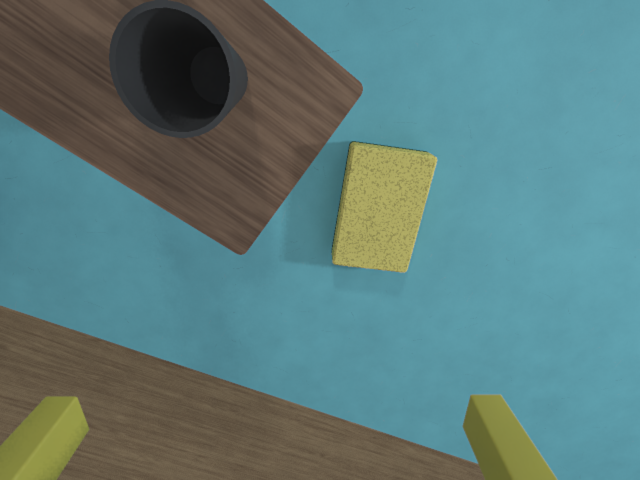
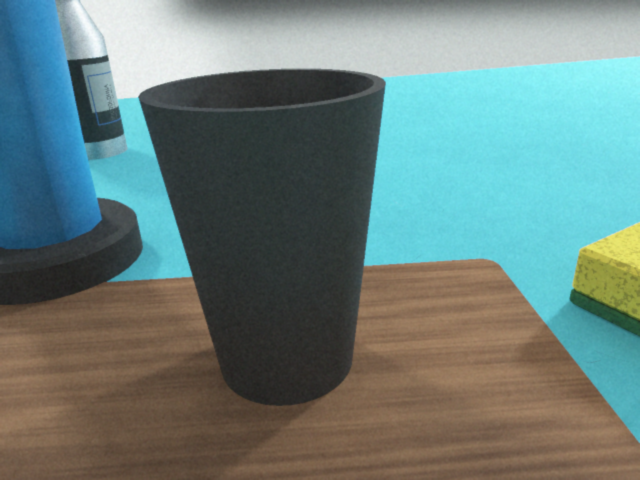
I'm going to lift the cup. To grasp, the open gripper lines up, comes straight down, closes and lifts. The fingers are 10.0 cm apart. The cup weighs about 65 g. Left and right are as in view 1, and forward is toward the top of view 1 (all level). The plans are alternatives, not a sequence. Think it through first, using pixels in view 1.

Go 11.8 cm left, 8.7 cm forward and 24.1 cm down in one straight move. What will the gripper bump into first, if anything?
Path of the gripper's tip: (276, 412) to (150, 71)
Height above the table: 26.1 cm to 2.0 cm
After 21.1 cm, a finger hits the cup at (232, 98).
Answer: The cup

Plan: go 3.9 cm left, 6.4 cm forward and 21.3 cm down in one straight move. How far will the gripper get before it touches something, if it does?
Path of the gripper's tip: (276, 412) to (247, 103)
Height above the table: 26.1 cm to 4.8 cm
After 17.0 cm, a finger hits the cup at (159, 132).
Answer: About 17.0 cm

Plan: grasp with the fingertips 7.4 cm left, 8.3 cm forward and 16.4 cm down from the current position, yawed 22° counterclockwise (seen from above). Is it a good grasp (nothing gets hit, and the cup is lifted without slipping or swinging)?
Open fingertips: (100, 108) and (248, 38)
Their height above the table: 9.7 cm
Way in: clear.
The fingers overlap it by 0.5 cm from their tips.
Width at the pads: 7.0 cm
Once gripped, the pads press on it head-on.
Weight: about 65 g
Center of mass: (200, 75), 0.2 cm horizontally from the middle of where it's gripped
The pads can hold that.
Answer: Yes.

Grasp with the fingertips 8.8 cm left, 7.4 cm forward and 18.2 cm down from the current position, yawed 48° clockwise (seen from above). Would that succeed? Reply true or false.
Open fingertips: (95, 23) and (221, 149)
Their height above the table: 7.9 cm
Way in: clear.
The fingers overlap it by 2.3 cm from their tips.
Width at the pads: 6.4 cm
Once gripped, the pads press on it about 20° from head-on.
Weight: about 65 g
Center of mass: (200, 75), 1.9 cm horizontally from the middle of where it's gripped
The pads can hold that.
Answer: true

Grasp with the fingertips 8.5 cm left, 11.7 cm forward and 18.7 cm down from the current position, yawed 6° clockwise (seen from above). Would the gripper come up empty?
Open fingertips: (73, 1) and (240, 24)
Their height above the table: 7.4 cm
Way in: clear.
The fingers overlap it by 2.8 cm from their tips.
They meet a corner or a slope.
That's too steep for friction to hold.
Answer: Yes.

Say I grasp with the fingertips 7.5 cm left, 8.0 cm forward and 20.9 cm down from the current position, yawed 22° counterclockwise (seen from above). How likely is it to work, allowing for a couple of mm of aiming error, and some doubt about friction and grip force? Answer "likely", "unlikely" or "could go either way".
Open fingertips: (134, 109) and (257, 51)
Their height above the table: 5.2 cm
Way in: clear.
The fingers overlap it by 5.0 cm from their tips.
Width at the pads: 7.1 cm
Once gripped, the pads press on it head-on.
Weight: about 65 g
Center of mass: (200, 75), 0.2 cm horizontally from the middle of where it's gripped
The pads can hold that.
Answer: likely
